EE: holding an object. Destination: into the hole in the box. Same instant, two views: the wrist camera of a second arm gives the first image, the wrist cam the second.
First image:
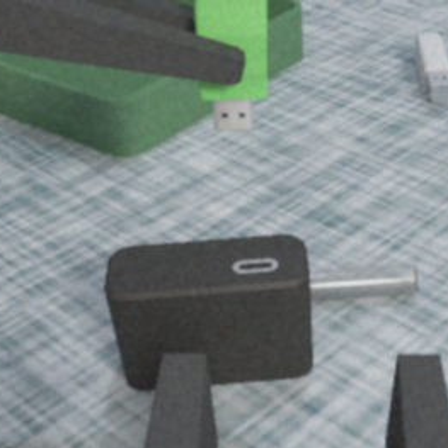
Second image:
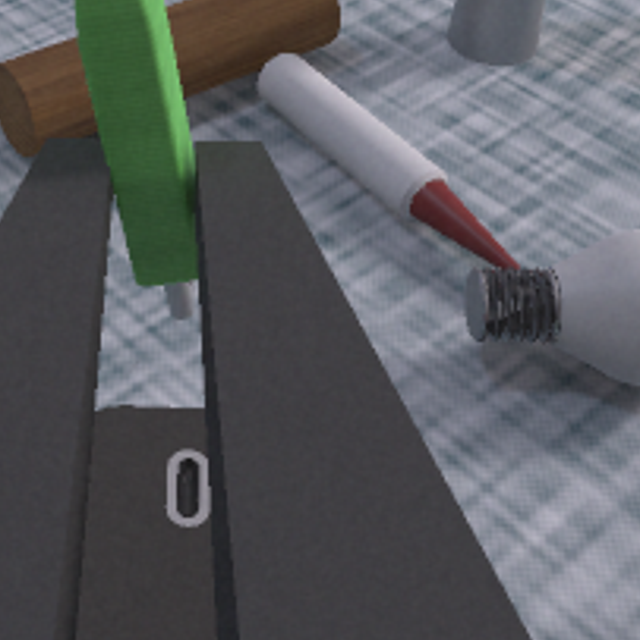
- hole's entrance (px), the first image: (255, 266)
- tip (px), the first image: (233, 129)
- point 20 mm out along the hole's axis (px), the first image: (248, 192)
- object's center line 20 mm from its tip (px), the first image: (231, 29)
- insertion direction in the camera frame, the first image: [0.04, 0.72, 0.69]
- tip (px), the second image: (182, 293)
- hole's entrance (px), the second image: (188, 487)
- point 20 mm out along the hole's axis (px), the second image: (193, 374)
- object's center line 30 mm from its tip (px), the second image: (127, 40)
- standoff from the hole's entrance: 34 mm
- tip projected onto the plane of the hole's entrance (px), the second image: (174, 501)
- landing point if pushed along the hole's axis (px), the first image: (246, 263)
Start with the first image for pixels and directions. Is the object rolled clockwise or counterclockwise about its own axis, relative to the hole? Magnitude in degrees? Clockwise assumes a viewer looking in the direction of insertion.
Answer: counterclockwise, 2°
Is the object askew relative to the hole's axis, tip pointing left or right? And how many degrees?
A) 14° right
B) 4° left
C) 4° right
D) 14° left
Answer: B
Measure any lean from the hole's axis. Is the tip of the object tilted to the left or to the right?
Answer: The tip is tilted to the left.
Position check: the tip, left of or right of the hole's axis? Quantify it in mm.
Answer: left, 2 mm
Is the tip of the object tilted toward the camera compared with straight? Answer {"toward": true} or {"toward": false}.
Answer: {"toward": true}
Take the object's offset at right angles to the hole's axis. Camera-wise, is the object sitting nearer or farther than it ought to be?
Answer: farther
